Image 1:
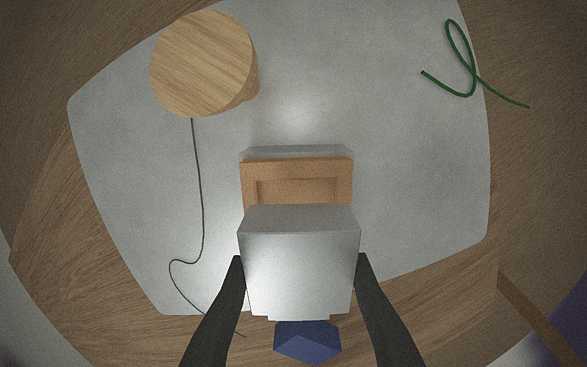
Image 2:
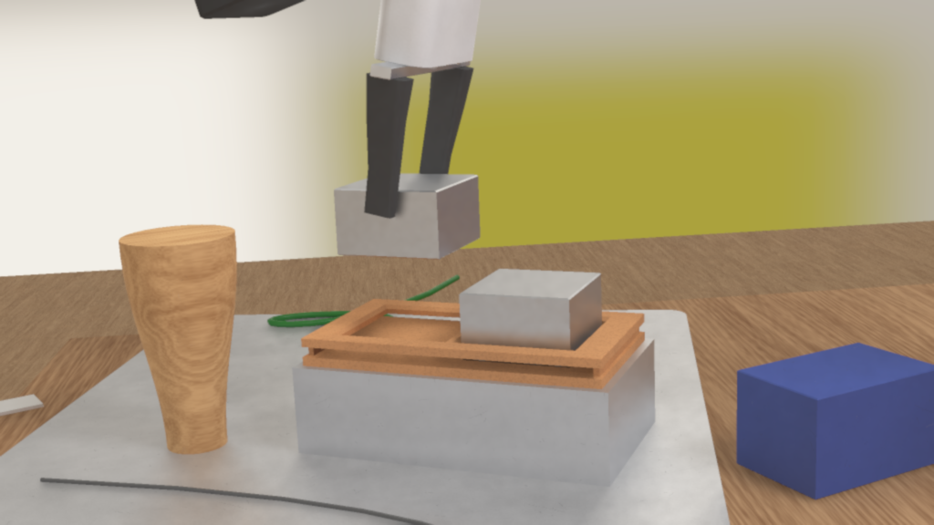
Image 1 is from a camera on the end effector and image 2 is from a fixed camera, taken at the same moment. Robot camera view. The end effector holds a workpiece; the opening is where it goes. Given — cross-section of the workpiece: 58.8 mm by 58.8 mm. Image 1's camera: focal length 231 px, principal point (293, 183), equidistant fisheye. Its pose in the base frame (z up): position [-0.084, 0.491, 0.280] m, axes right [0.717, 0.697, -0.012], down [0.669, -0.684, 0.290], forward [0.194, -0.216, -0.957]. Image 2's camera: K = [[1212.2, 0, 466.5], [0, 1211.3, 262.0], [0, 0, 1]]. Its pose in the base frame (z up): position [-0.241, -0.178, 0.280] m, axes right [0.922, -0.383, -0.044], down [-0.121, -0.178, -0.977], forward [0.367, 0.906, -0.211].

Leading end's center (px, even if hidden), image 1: (299, 244)
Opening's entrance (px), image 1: (296, 217)
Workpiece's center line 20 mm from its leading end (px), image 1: (299, 263)
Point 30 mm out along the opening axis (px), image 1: (296, 235)
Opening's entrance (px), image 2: (413, 322)
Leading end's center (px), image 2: (410, 246)
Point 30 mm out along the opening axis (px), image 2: (410, 269)
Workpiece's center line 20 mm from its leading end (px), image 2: (409, 210)
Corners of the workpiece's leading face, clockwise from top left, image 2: (339, 255), (385, 235), (478, 238), (438, 259)
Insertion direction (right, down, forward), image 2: [0.04, 0.98, 0.21]
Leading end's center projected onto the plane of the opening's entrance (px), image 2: (414, 321)
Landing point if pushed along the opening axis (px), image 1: (298, 217)
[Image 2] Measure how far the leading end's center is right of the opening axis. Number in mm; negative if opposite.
0.7
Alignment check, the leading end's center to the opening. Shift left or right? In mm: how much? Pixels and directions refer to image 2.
0.7 mm left
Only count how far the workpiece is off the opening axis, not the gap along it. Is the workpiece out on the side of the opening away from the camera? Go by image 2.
Yes
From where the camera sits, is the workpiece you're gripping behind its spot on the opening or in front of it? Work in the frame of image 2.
Behind
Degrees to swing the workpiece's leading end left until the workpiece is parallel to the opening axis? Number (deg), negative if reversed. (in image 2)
0
